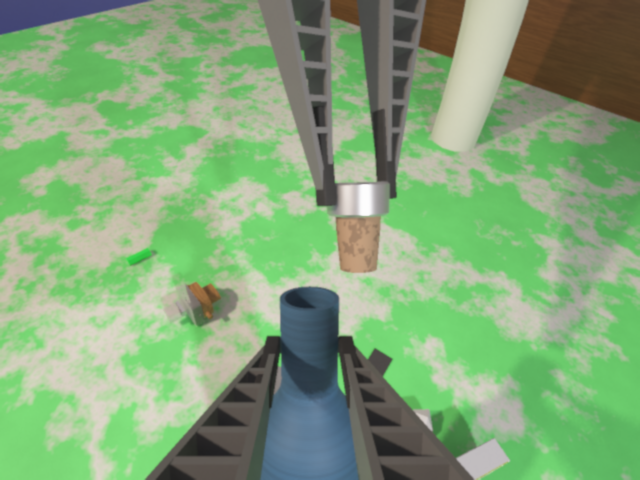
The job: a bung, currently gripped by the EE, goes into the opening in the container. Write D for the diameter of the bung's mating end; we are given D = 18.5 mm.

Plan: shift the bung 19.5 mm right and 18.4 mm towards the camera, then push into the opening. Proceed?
Not yet. That move goes the wrong way. Swing the bung's tail end 2° right and 7° towards the camera, pivoting on its tip. Shift the bung 19.5 mm left and 18.4 mm towards the camera. Then guide it straight in.
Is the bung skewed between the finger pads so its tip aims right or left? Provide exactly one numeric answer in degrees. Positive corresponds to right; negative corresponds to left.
-2
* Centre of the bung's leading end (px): [358, 268]
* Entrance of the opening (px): [309, 297]
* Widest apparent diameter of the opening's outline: 50 px
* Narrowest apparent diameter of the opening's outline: 20 px
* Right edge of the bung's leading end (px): [376, 268]
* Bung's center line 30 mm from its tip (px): [357, 198]
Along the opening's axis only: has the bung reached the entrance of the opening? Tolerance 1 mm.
No
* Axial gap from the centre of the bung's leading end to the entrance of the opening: 5.7 mm
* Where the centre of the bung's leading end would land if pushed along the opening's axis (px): [357, 281]
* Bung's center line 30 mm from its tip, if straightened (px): [360, 198]
